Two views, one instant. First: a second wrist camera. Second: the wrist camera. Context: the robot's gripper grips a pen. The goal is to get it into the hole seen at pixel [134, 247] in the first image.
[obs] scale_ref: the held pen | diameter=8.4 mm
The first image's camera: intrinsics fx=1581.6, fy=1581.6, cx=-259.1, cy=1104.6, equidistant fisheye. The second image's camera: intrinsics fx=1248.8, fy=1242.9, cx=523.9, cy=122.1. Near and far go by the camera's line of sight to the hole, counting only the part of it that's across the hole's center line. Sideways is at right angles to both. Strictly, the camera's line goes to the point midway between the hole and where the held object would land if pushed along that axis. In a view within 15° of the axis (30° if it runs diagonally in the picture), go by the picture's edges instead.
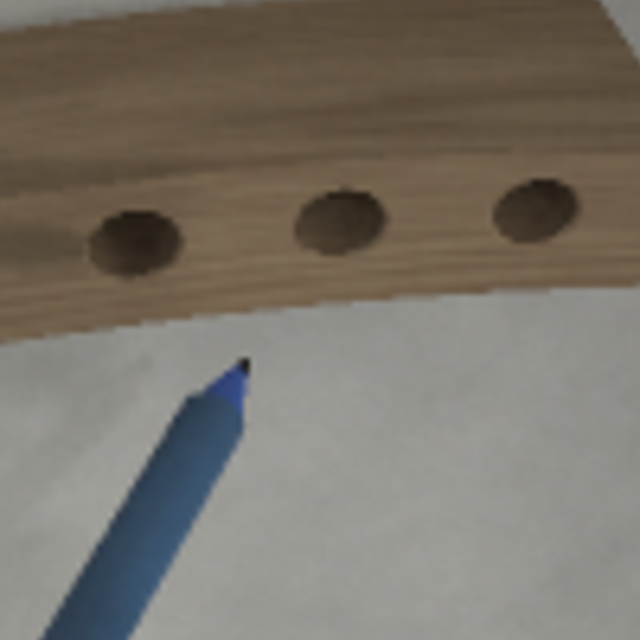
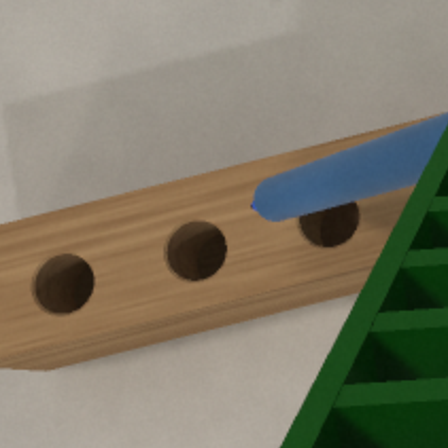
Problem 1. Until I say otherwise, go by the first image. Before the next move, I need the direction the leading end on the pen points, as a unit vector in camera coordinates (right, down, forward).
[0.50, -0.82, 0.28]
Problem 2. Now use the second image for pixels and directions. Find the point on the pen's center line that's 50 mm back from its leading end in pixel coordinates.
(353, 174)
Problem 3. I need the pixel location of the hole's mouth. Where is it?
(328, 216)
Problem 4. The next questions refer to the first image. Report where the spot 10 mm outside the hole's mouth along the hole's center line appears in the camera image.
(149, 298)
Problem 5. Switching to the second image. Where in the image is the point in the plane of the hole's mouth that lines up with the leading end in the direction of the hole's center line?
(280, 222)
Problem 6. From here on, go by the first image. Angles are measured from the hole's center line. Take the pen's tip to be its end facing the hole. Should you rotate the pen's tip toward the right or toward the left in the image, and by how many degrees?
Toward the left, 29°
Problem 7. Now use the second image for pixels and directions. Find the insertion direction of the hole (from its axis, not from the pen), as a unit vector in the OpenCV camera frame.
[0.06, 0.22, 0.97]
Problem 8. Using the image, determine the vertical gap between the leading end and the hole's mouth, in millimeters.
21.6 mm
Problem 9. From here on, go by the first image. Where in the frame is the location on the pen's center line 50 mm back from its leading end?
(97, 619)
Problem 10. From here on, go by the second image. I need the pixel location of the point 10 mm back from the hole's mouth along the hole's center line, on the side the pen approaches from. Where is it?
(318, 209)
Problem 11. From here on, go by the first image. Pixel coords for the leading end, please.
(246, 359)
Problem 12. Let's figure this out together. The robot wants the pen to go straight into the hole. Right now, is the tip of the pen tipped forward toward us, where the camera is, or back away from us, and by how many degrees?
Back away from us, 18 degrees.
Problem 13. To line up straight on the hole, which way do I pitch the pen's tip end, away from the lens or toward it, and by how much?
Toward the lens, 18°
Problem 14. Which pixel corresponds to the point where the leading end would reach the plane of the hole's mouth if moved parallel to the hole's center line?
(208, 245)
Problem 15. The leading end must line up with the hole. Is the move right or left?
Left
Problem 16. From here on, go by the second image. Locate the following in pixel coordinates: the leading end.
(252, 206)
